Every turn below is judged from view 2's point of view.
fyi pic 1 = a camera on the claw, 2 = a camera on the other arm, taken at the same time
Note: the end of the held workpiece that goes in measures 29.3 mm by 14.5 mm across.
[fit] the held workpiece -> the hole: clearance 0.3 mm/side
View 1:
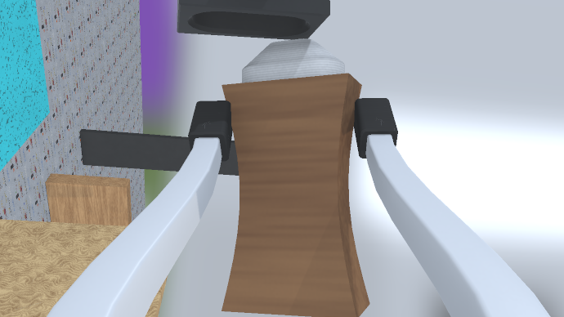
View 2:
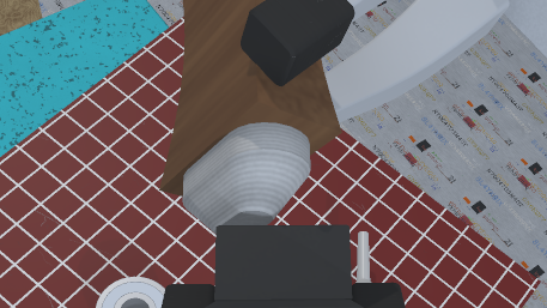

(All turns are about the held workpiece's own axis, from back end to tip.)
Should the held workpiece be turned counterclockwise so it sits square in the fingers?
Yes

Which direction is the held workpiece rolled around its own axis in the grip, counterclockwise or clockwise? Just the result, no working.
Clockwise
